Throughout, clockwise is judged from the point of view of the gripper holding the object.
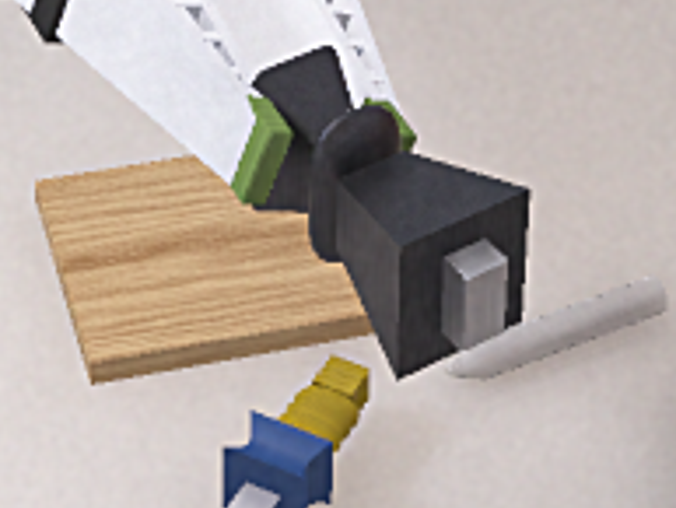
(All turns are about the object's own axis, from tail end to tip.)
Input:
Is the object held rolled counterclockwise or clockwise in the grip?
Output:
clockwise
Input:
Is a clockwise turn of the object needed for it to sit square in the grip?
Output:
no
